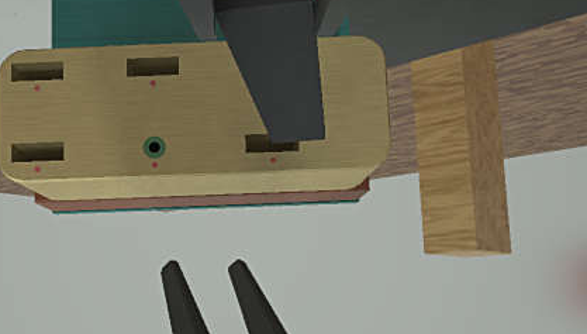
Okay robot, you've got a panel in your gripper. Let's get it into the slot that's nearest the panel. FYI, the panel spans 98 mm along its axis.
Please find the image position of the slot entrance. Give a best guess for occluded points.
(272, 142)
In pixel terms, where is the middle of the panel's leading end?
(298, 133)
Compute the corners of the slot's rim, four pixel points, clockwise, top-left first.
(245, 134), (298, 132), (299, 151), (245, 153)
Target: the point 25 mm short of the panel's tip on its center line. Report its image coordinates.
(292, 111)
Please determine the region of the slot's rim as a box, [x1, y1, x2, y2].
[245, 132, 299, 153]
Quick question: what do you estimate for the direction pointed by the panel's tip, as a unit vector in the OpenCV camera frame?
[0.18, 0.10, 0.98]
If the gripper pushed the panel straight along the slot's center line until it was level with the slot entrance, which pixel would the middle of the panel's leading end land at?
(296, 140)
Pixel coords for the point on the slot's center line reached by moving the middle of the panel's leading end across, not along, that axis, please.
(273, 135)
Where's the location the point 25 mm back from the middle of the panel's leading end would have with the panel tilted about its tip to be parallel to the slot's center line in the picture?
(306, 110)
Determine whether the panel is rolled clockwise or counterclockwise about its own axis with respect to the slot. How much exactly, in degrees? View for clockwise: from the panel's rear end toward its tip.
0 degrees
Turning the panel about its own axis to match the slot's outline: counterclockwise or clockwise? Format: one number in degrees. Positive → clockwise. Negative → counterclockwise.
0
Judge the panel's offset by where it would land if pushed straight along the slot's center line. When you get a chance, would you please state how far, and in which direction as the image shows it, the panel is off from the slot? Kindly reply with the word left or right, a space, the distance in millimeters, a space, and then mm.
right 8.1 mm
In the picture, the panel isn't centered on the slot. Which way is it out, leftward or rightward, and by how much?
Rightward, 8.1 mm
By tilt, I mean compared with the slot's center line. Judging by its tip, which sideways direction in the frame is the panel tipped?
Right
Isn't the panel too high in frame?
Yes
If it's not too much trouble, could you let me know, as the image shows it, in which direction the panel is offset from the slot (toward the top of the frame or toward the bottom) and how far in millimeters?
Toward the top of the frame, 0.8 mm
